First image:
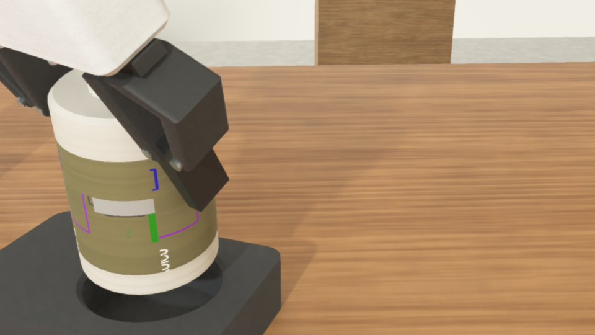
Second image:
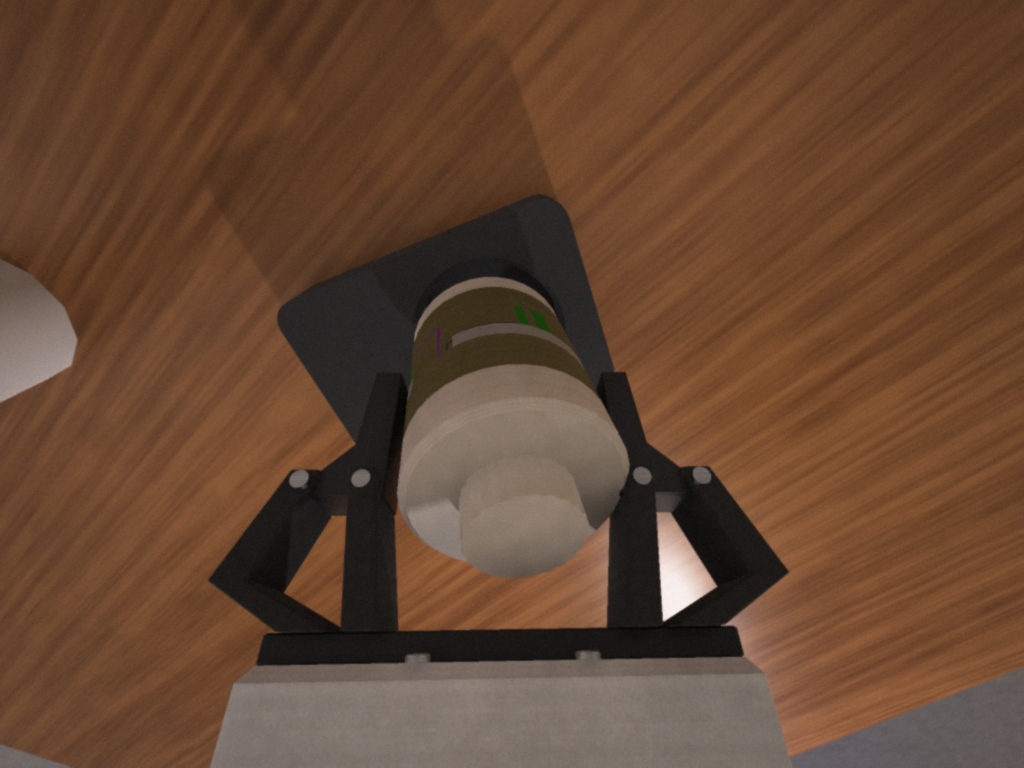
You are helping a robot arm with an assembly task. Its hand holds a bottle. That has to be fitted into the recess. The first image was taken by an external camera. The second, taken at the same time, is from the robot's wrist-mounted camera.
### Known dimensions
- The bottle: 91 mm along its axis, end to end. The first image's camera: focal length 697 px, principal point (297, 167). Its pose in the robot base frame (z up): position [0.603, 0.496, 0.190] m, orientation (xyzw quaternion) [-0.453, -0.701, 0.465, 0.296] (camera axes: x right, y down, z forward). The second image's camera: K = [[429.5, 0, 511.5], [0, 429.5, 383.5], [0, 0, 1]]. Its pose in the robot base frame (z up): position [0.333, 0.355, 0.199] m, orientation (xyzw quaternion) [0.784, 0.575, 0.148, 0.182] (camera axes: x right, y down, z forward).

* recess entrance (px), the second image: (489, 335)

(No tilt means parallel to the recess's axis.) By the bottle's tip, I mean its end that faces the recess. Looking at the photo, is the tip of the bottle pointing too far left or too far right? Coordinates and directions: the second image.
It's pointing too far left.

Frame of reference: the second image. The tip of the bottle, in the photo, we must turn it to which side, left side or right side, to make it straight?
right
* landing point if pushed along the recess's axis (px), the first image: (153, 277)
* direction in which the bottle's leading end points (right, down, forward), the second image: [-0.14, -0.55, 0.83]
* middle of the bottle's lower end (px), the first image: (151, 251)

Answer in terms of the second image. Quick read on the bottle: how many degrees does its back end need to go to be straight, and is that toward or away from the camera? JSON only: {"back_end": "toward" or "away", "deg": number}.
{"back_end": "toward", "deg": 6}
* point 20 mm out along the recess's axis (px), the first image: (148, 237)

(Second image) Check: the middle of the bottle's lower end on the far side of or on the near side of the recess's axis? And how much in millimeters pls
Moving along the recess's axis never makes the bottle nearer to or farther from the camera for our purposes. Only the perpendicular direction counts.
near side, 0.4 mm
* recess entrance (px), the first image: (153, 278)
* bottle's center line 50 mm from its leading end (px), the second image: (503, 424)
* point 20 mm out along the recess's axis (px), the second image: (488, 353)
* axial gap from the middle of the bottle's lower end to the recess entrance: 13.0 mm
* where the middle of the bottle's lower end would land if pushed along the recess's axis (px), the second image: (489, 334)
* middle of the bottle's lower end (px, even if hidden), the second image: (488, 346)

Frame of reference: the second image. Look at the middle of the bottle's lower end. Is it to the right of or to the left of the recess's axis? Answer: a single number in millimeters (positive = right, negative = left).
0.0
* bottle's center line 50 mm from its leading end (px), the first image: (137, 151)
